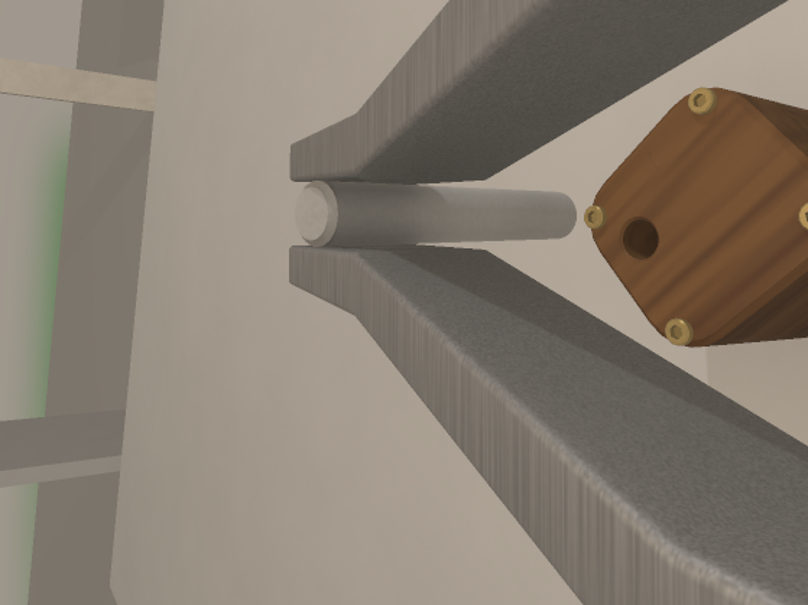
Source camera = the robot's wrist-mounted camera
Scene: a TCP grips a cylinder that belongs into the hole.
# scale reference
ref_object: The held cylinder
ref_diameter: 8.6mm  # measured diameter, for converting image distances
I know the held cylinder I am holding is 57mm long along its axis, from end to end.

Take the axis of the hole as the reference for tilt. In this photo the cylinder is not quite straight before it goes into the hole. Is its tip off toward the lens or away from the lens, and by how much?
Away from the lens, 10°

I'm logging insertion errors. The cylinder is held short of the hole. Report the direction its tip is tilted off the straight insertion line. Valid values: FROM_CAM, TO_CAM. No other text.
FROM_CAM

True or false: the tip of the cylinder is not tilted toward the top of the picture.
False

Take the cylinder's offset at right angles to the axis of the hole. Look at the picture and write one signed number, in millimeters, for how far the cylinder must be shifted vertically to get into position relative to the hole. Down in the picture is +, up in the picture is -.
+3.8 mm

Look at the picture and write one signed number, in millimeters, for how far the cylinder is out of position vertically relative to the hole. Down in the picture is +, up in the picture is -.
-3.8 mm

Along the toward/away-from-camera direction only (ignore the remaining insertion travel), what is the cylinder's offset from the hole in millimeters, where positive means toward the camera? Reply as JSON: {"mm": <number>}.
{"mm": 8.7}

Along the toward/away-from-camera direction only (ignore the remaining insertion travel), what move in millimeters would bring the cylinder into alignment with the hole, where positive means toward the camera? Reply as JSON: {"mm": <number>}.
{"mm": -8.7}
